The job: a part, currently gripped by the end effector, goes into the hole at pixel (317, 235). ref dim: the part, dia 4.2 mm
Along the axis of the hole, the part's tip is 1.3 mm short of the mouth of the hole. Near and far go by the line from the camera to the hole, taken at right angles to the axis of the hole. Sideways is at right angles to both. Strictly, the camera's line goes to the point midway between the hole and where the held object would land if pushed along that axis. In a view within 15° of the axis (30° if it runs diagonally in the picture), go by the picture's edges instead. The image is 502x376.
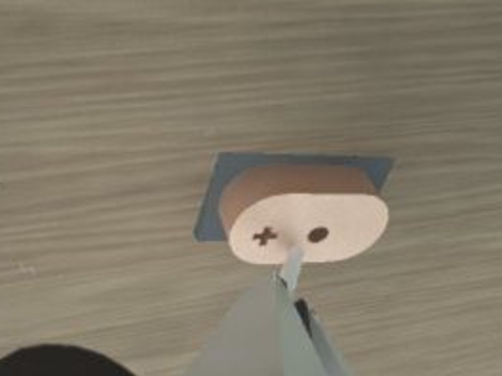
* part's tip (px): (296, 253)
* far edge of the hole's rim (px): (320, 241)
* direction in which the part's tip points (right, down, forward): [0.22, -0.41, 0.89]
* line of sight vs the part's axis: 29°
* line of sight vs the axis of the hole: 51°
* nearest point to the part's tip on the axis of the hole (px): (319, 238)
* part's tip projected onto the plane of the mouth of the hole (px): (294, 250)
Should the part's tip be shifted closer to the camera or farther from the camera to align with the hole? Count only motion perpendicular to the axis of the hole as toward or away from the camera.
closer
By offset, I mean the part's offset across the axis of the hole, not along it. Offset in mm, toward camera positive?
-1.6 mm
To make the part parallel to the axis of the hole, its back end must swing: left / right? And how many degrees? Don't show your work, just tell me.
right, 18°
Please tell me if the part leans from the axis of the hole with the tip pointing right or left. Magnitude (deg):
right, 18°
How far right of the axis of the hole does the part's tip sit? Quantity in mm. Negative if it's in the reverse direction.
-7.1
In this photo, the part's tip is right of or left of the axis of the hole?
left
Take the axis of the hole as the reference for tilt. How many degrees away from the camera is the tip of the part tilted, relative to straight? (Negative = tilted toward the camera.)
29°
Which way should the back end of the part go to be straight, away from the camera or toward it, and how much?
Away from the camera, 29 degrees.
